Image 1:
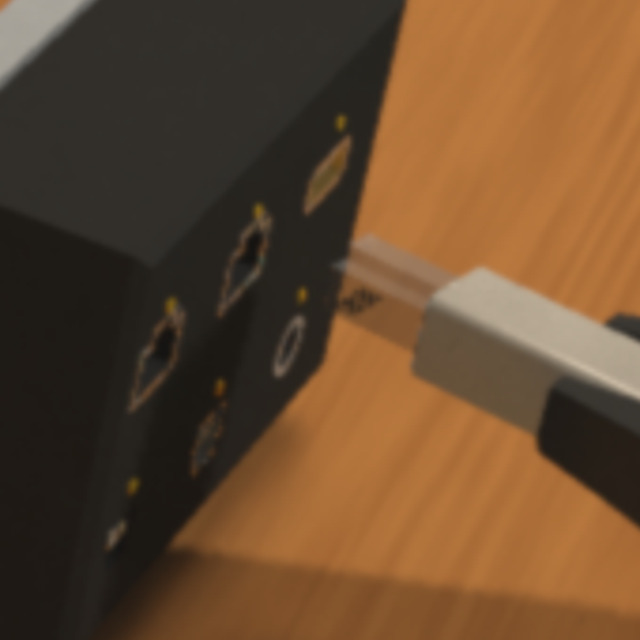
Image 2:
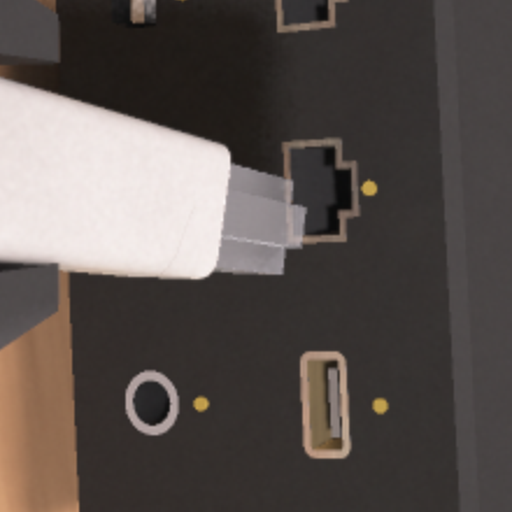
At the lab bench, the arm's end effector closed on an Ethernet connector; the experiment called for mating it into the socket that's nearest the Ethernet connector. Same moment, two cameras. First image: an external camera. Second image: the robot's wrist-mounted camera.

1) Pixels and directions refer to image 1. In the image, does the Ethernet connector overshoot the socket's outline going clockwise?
Yes.
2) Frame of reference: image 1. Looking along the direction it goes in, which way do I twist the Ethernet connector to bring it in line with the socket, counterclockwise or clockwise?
Twist it 3° counterclockwise.
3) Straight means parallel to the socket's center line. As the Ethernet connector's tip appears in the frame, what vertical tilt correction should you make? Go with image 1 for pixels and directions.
Tip tilted down
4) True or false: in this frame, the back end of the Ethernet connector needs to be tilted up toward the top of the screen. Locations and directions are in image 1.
True
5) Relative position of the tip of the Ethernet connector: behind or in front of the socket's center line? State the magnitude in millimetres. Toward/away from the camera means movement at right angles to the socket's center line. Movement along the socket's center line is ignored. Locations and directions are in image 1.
Behind, 2 mm
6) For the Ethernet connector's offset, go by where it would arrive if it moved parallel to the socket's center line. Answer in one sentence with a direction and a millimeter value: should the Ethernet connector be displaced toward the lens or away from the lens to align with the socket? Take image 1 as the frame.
It should be displaced 2 mm toward the lens.
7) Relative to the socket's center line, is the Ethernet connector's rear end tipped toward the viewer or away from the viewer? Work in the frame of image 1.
Toward
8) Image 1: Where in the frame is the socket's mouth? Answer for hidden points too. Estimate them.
(244, 265)
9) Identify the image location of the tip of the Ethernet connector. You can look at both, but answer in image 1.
(349, 273)
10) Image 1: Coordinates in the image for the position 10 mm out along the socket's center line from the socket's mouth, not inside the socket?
(313, 291)
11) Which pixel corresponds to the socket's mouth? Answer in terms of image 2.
(314, 191)
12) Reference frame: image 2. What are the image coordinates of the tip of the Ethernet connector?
(266, 227)
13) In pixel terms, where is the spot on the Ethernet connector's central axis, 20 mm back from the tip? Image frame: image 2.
(140, 203)
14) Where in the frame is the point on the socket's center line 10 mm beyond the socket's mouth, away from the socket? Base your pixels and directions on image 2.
(266, 193)
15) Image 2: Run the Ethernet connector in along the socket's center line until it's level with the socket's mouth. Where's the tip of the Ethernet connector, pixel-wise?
(328, 220)
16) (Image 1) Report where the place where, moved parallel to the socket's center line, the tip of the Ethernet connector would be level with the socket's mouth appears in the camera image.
(259, 239)
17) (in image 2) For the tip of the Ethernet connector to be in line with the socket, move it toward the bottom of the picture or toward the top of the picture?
Up
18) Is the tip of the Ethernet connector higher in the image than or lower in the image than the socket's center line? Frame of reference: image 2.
Lower
